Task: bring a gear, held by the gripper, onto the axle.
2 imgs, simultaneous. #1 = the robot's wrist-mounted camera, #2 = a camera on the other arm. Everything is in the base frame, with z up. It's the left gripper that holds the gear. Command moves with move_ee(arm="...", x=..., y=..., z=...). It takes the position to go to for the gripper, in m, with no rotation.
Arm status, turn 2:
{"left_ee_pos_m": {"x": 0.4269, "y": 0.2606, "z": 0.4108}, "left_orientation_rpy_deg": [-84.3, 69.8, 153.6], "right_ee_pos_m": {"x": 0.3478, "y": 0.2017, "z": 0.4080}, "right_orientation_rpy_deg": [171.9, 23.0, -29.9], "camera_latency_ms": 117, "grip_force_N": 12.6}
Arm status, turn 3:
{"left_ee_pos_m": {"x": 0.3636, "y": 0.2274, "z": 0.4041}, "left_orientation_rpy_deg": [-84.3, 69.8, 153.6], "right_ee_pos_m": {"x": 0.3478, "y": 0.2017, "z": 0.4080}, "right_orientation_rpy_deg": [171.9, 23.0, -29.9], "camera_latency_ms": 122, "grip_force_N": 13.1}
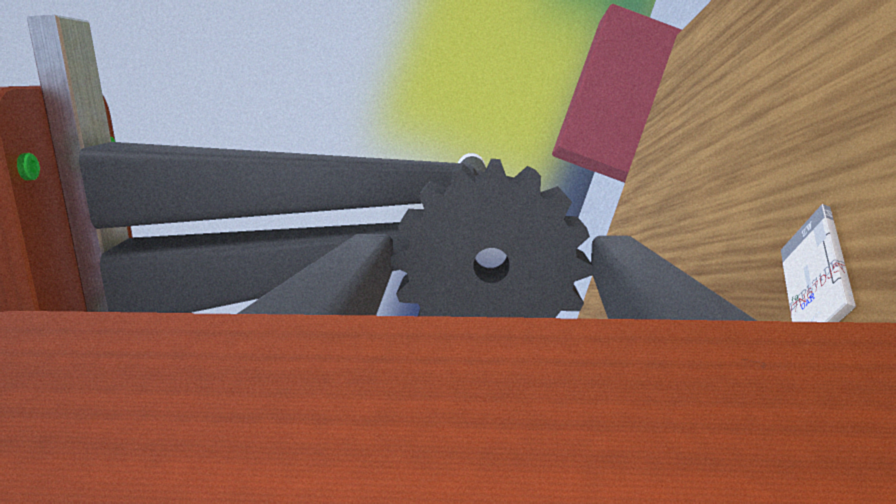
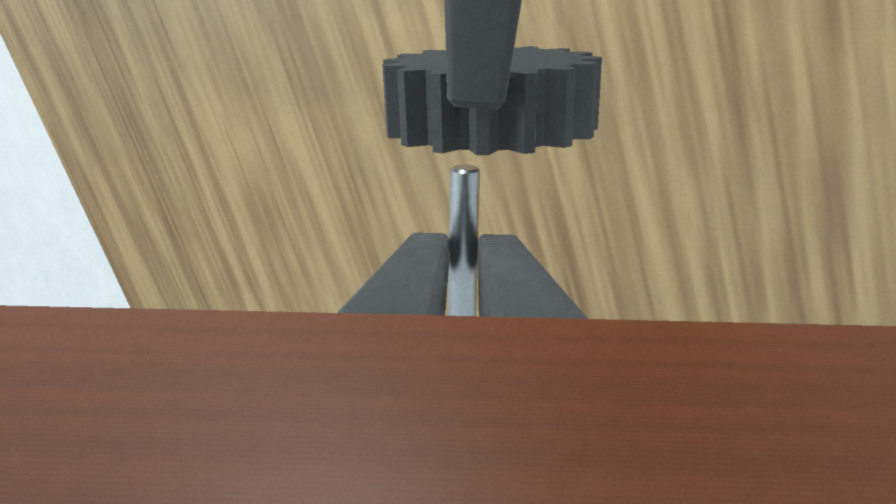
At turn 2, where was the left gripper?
{"x": 0.4269, "y": 0.2606, "z": 0.4108}
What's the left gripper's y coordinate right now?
0.2274
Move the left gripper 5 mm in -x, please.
move_ee(arm="left", x=0.3586, y=0.2274, z=0.4041)
